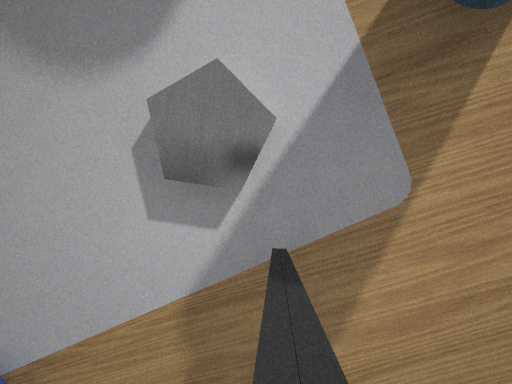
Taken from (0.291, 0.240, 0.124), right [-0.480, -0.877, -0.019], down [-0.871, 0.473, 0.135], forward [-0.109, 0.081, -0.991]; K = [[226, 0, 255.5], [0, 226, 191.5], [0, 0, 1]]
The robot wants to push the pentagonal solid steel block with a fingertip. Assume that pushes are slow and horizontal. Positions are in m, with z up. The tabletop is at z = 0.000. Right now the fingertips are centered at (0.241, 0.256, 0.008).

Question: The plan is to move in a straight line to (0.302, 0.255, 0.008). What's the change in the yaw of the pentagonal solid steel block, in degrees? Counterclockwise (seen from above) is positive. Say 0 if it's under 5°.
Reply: 0

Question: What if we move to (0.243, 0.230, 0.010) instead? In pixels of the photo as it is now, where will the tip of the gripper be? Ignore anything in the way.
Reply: (321, 233)

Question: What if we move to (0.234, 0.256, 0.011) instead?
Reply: (284, 271)

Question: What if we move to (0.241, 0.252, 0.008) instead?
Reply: (284, 255)

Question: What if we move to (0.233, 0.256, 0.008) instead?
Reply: (285, 269)

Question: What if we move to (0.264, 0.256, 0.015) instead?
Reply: (257, 225)
